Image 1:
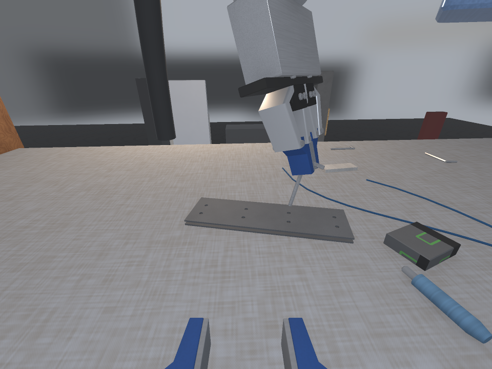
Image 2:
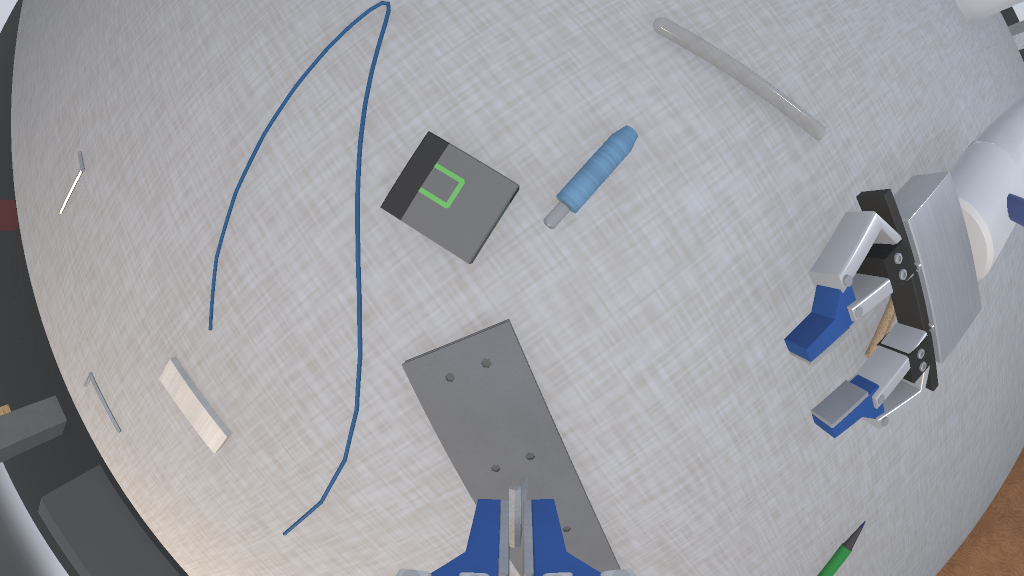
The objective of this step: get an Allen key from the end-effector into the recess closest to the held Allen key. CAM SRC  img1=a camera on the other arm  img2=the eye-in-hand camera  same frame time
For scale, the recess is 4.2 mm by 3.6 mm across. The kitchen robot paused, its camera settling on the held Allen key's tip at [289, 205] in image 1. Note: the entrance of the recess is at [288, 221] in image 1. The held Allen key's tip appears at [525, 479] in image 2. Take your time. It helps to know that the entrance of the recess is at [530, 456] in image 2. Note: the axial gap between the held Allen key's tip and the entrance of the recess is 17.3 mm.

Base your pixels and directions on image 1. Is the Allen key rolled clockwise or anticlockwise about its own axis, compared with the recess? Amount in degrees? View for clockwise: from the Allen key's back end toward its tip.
Can't tell exactly from this view: probably between 50° clockwise and 18° clockwise. I'd look again from closer, or from another side.
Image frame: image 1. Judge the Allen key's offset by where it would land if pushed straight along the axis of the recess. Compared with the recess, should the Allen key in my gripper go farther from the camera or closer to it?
It should go closer to the camera.
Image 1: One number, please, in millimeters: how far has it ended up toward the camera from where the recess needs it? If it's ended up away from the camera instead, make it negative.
-3 mm
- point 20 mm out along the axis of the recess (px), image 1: [290, 204]
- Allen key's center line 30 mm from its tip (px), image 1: [299, 178]
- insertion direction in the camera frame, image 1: [0.01, 0.90, 0.44]
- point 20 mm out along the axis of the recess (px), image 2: [531, 481]
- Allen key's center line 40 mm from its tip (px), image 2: [517, 527]
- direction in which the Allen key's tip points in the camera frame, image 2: [0.08, 0.11, 0.99]
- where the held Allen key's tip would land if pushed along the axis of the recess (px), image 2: [524, 458]
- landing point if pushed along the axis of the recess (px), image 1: [288, 220]
